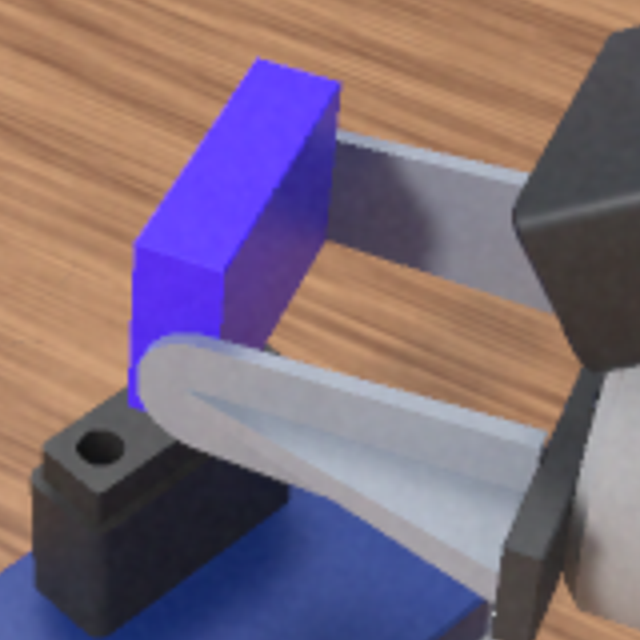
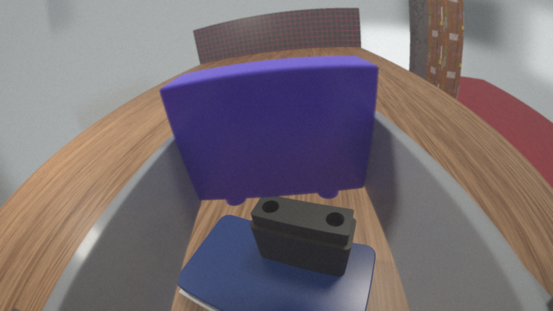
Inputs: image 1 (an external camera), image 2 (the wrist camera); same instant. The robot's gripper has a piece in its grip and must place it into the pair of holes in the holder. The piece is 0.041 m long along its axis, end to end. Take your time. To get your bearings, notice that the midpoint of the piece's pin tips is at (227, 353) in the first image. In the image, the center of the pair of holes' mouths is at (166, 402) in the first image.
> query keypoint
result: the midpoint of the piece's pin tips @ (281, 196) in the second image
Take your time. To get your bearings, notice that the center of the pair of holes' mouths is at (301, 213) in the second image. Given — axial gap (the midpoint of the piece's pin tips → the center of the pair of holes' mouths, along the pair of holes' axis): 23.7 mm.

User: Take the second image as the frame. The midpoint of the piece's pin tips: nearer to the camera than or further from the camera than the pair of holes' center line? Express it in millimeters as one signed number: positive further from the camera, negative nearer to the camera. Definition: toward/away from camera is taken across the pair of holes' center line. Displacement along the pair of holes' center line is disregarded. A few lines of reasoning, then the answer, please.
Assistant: The second image: lower end at (281, 196), pair of holes at (301, 213)
The first image: lower end at (227, 353), pair of holes at (166, 402)
Let g be the gap along the axis, d the offset away from the second image's camera, and s the offset to the right in the second image
s ≈ -6.6 mm
In the second image it looks 5.8 mm out along the axis: 0.66 g + 0.75 d + 0.04 s = 5.8
In the first image it looks 9.6 mm across the axis (right is positive): -0.93 d + 0.36 s = 9.6
Solving: g = 23.8 mm, d = -12.9 mm
Answer: -12.9
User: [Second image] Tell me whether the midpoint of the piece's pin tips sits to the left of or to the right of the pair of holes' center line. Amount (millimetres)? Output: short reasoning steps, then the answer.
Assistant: Lower end at (281, 196), pair of holes at (301, 213)
Gap along the axis ≈ 23.7 mm
Pushed straight in, it lands at (288, 238)
Its miss has a component of 15.9 px to the left
Scale that way ≈ 2.39 px/mm
Offset = 15.9 / 2.39 = 6.7 mm
Answer: left, 6.7 mm
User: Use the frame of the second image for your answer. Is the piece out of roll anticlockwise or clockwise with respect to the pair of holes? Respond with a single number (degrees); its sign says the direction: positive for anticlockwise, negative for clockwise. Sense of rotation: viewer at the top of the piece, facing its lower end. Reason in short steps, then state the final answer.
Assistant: Across its lower end, its midline runs from (226, 200) to (337, 191)
Matched to the pair of holes, that would run from (233, 185) to (338, 208)
So it's rolled about 23° anticlockwise
Answer: 23
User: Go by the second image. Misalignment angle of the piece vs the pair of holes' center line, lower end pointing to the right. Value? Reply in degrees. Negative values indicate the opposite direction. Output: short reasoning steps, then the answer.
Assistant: Lower end at (281, 196)
30 mm back along its center line: (271, 108)
If it were straight, that would be at (267, 108)
The difference has a component of 3.7 px to the right
At about 4.04 px/mm, that's 3.7 / 4.04 = 0.9 mm
Its top leans asin(0.9 / 30) = 2° that way, so its lower end points to the left
Answer: -2
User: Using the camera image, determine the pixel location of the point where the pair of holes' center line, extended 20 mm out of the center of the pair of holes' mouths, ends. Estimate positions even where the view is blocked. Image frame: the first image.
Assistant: (167, 319)
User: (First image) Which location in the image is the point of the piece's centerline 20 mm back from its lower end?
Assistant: (234, 261)
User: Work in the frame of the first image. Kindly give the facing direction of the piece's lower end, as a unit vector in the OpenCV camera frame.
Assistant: [-0.01, 0.76, 0.65]
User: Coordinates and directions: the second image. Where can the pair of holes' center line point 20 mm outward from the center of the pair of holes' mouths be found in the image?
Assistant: (298, 178)
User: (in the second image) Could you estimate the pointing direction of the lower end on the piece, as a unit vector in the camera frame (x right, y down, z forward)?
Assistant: [0.10, 0.83, 0.55]
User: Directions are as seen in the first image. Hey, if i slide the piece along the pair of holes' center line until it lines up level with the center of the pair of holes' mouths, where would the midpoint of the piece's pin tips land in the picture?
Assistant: (223, 451)
